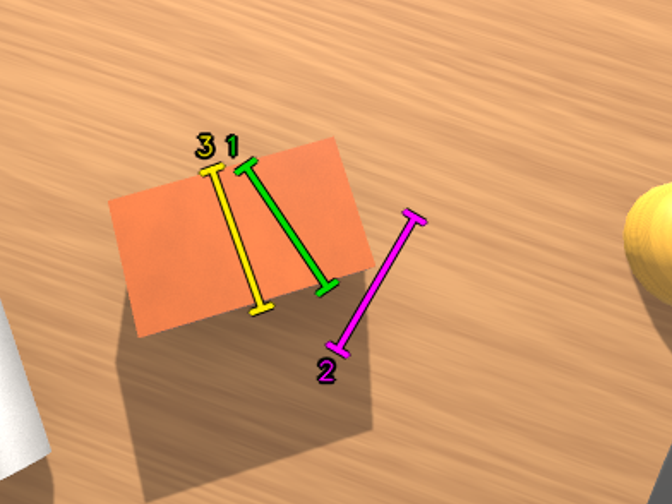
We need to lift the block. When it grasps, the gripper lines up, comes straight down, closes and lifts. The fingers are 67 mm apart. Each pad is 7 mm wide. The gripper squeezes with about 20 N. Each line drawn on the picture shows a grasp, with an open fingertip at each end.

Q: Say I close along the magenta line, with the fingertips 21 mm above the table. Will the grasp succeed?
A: No
